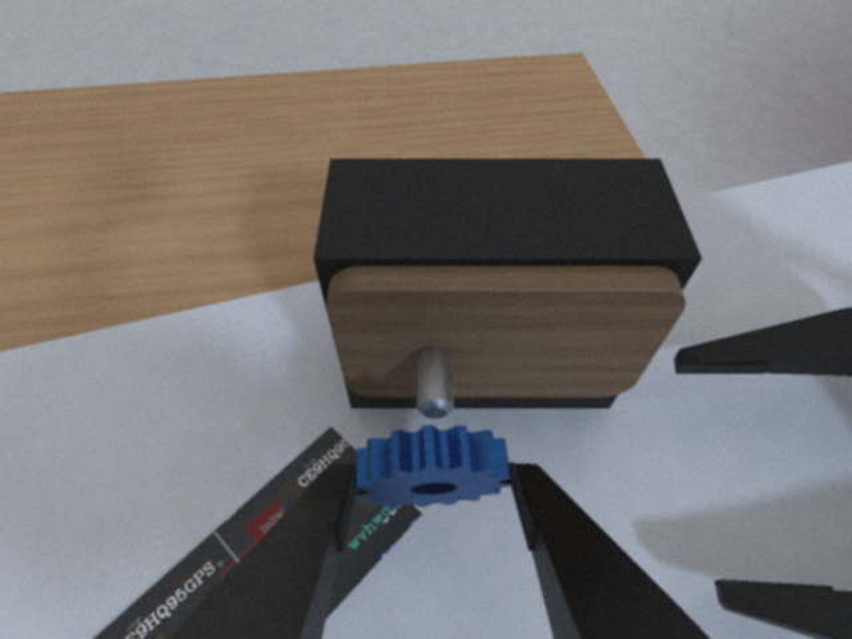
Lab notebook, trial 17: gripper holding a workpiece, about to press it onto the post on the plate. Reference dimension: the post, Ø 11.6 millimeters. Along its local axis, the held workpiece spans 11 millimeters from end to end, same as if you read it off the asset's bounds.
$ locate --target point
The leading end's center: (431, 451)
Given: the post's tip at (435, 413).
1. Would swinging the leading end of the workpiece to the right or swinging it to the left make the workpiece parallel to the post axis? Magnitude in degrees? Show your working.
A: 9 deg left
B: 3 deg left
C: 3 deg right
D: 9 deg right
Leading end at (431, 451)
10 mm back along its center line: (433, 484)
If it were straight, that would be at (431, 483)
The difference has a component of 1.9 px to the right
At about 3.35 px/mm, that's 1.9 / 3.35 = 0.6 mm
Its back end leans asin(0.6 / 10) = 3° that way, so its leading end points to the left
Answer: C
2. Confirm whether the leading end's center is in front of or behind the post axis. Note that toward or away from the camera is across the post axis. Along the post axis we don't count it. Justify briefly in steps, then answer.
Leading end at (431, 451), post at (435, 413)
Gap along the axis ≈ 9.9 mm
Pushed straight on, it lands at (431, 422)
Its miss has a component of 8.5 px away from the viewer
Scale that way ≈ 1.39 px/mm
Offset = 8.5 / 1.39 = 6.1 mm
Answer: behind
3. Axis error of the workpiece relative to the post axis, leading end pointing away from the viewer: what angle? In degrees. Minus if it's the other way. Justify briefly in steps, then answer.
If it were straight, the workpiece would be seen about 68° from end-on
It's seen about 72° from end-on
Its back end leans 72 - 68 = 4° away from the viewer, so its leading end points toward the viewer
Answer: -4
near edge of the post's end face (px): (435, 408)
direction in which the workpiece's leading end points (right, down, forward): [-0.06, -0.85, 0.53]
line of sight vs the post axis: 64 deg
